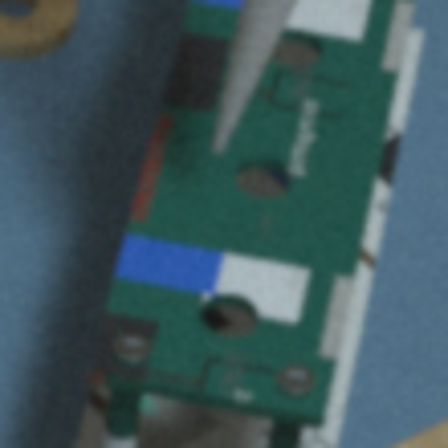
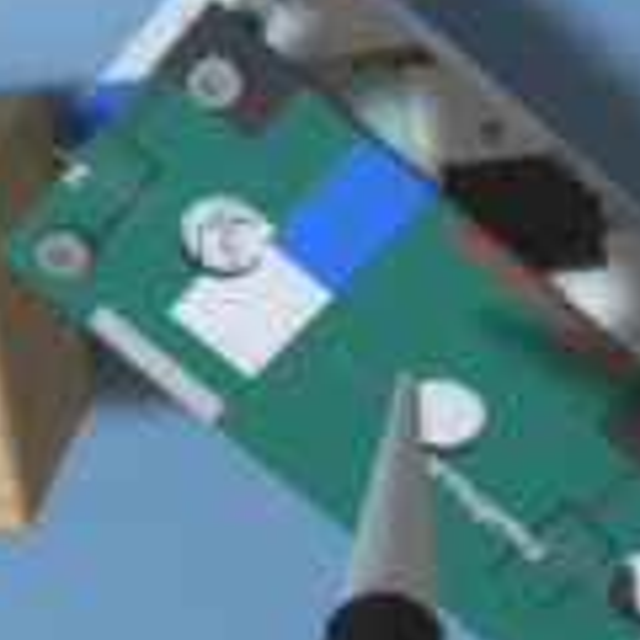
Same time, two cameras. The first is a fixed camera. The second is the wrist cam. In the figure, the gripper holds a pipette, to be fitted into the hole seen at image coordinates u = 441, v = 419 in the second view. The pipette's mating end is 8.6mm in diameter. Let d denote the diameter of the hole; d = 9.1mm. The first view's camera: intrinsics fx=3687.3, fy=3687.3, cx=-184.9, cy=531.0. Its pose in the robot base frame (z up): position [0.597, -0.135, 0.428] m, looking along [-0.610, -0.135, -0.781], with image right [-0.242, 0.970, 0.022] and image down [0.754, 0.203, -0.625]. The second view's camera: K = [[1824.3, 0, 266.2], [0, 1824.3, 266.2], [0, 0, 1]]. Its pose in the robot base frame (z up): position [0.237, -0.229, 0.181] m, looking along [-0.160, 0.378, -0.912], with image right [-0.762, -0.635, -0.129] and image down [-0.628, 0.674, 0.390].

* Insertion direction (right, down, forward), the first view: [-0.02, 0.62, 0.78]
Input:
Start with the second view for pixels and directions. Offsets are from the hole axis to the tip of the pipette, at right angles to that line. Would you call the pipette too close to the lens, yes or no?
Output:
Yes
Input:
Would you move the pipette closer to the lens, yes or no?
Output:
No
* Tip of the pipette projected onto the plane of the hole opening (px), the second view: x=417, y=317
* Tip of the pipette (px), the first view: x=216, y=149
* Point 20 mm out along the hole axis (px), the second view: x=432, y=516
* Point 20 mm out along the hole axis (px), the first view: x=278, y=86
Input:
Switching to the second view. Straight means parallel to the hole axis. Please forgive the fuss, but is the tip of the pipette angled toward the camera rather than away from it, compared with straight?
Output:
Yes
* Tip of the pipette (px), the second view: x=409, y=376
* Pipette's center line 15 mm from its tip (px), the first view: x=242, y=75
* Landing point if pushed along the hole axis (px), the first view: x=207, y=211
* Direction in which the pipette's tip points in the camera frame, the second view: [0.12, -0.55, 0.82]
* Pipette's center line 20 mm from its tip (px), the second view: x=396, y=513
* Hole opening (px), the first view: x=263, y=176
